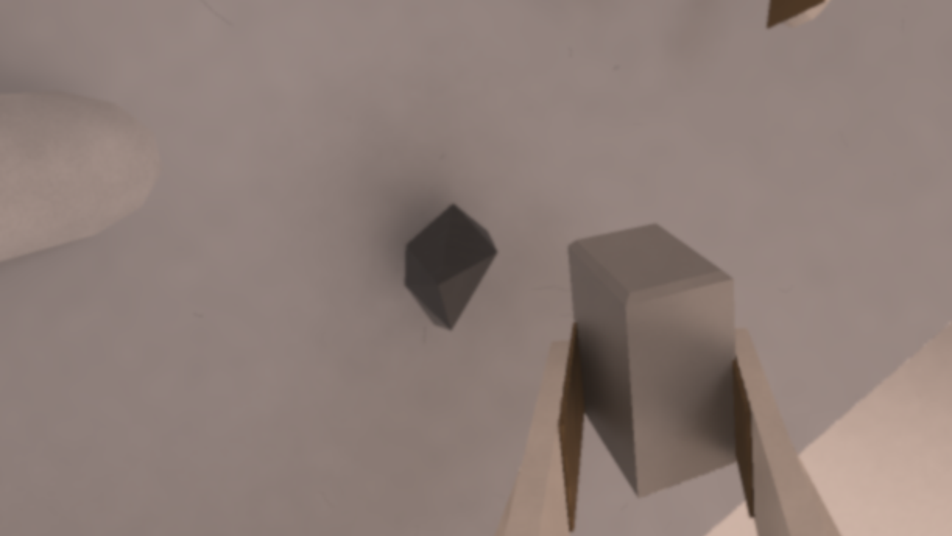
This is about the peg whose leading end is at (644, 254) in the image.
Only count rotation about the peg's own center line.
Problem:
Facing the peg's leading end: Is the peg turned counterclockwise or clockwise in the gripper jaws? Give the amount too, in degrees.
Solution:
counterclockwise, 22°

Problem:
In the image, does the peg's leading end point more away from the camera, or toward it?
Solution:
toward
